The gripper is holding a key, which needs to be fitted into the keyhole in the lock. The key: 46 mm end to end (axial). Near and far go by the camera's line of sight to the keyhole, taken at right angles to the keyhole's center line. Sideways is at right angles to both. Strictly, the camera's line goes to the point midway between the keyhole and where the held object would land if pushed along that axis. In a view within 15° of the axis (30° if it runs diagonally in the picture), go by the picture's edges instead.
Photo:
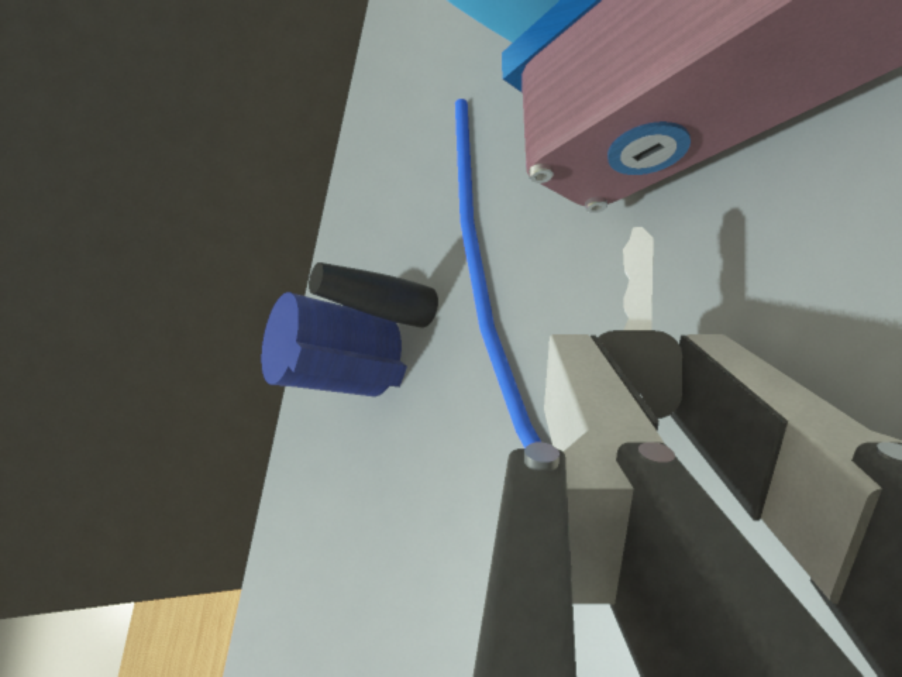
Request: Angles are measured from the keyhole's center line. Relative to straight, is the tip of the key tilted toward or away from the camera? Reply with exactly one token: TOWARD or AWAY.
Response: TOWARD
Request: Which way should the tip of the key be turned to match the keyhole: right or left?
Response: Left
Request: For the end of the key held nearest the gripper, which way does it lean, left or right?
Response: left
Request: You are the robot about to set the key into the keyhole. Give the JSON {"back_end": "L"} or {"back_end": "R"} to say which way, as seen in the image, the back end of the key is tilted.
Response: {"back_end": "L"}
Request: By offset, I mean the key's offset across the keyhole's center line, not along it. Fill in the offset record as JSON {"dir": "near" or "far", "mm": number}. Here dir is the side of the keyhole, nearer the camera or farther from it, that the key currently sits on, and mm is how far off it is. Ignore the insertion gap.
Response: {"dir": "far", "mm": 1}
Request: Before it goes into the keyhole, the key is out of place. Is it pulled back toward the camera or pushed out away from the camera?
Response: Pushed out
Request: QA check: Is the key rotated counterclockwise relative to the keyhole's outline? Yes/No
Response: No
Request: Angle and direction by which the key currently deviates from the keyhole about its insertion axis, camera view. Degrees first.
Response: 29° clockwise
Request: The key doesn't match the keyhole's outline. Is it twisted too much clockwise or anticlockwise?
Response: clockwise
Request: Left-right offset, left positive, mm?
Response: 4 mm
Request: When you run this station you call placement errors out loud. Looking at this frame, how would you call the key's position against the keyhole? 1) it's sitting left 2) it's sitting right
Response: 1
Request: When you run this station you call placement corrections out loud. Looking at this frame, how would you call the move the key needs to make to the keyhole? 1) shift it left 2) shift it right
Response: 2
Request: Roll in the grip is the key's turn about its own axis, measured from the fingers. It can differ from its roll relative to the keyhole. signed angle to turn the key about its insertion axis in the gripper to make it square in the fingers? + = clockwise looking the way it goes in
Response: +22°
